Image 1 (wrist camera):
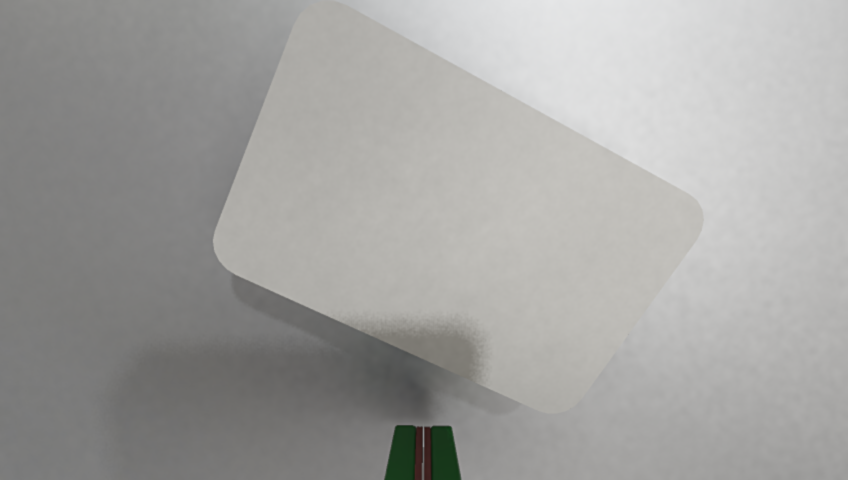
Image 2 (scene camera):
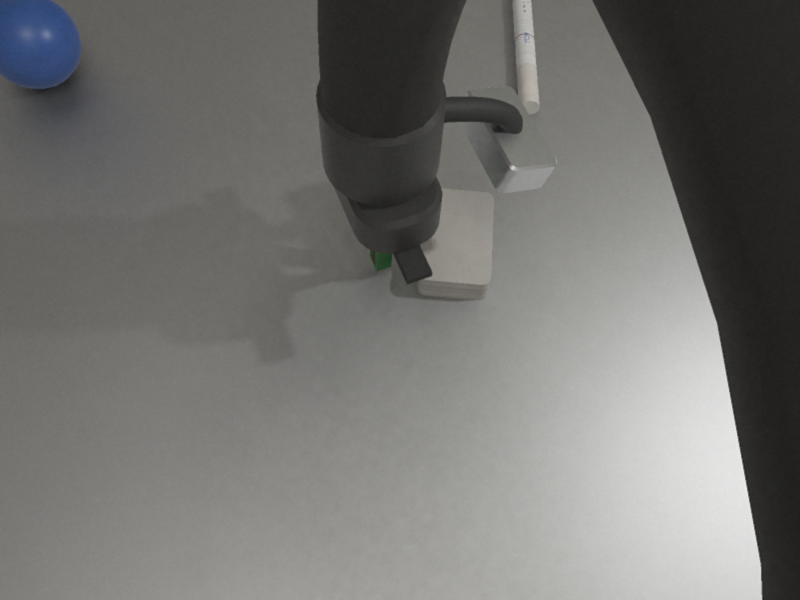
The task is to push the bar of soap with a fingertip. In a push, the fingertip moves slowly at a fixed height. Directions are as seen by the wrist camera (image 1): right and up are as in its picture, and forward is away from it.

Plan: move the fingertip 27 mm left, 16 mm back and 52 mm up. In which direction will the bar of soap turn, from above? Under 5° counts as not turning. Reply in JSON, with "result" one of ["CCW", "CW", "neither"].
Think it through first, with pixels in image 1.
The push goes from [423, 445] to [289, 223].
In image 1, it goes mostly up.
The center of mass is at [452, 219].
The push's line passes left of the center of mass.
Pushing up, left of the center of mass, turns it clockwise.
Answer: {"result": "CW"}

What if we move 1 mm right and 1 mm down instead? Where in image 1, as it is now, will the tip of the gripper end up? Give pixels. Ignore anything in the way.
[429, 448]

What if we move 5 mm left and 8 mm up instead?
[400, 412]

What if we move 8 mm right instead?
[456, 445]
